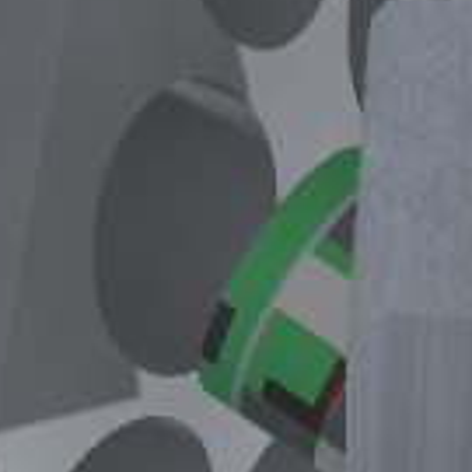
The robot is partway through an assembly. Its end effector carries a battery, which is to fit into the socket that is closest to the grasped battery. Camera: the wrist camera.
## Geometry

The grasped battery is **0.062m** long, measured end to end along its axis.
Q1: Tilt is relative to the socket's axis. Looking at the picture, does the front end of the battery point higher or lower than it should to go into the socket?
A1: higher
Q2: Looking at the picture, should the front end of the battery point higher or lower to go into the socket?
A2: lower
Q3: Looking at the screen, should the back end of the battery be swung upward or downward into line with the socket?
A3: upward
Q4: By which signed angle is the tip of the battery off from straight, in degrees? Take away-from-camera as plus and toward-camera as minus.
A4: -12°
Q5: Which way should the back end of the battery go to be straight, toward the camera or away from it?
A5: Toward the camera, by 12°.
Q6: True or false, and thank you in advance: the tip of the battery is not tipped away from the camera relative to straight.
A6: True
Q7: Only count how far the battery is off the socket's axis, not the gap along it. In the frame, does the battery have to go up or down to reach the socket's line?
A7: It has to go up in the frame.
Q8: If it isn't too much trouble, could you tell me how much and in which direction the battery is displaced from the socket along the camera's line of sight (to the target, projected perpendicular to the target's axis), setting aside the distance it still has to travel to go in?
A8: 2 mm away from the camera
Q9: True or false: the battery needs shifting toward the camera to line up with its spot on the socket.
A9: True
